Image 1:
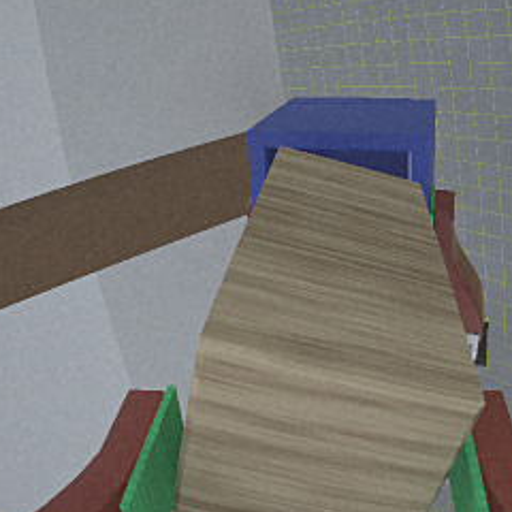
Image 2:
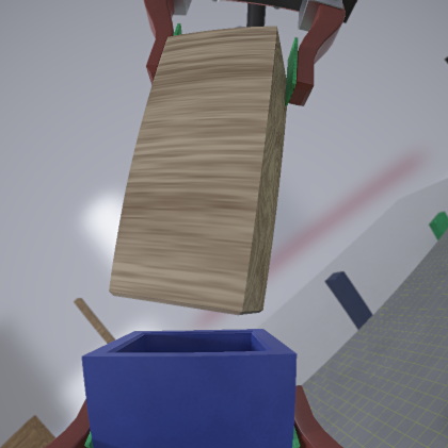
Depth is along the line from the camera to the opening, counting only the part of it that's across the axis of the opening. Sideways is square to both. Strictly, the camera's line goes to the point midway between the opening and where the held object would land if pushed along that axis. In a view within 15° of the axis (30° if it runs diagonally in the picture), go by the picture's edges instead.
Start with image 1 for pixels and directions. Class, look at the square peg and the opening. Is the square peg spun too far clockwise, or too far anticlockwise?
clockwise
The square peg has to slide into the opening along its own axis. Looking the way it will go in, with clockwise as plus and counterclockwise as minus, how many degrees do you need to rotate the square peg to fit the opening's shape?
-16.4°
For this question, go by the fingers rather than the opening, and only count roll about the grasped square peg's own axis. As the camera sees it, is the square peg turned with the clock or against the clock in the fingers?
with
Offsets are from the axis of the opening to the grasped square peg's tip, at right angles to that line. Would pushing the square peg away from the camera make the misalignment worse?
No
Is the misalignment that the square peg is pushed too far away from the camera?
No
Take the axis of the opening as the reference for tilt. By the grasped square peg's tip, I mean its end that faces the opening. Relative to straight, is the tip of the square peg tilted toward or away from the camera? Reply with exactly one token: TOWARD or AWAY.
AWAY
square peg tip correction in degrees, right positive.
8.2
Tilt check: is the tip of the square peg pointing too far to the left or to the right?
left
